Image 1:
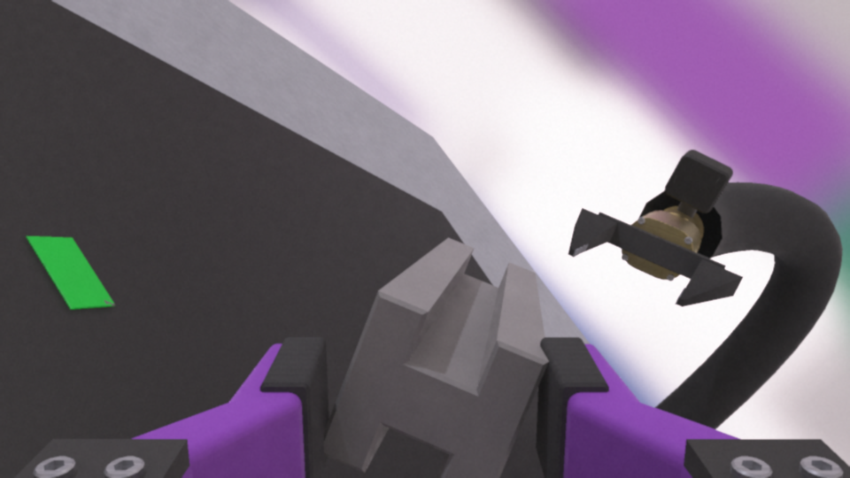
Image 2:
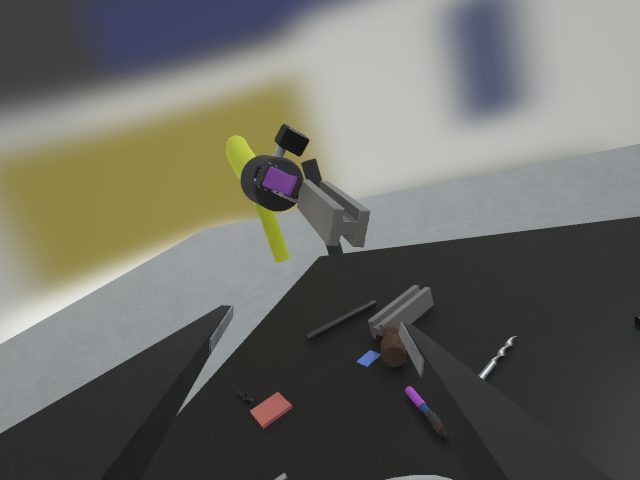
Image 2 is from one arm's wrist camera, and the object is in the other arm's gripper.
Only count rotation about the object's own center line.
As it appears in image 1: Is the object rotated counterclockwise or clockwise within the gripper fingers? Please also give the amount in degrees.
Clockwise, 21 deg
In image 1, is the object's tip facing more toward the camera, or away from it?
Away
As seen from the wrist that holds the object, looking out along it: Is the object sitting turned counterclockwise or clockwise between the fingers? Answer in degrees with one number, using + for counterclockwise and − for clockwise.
-21
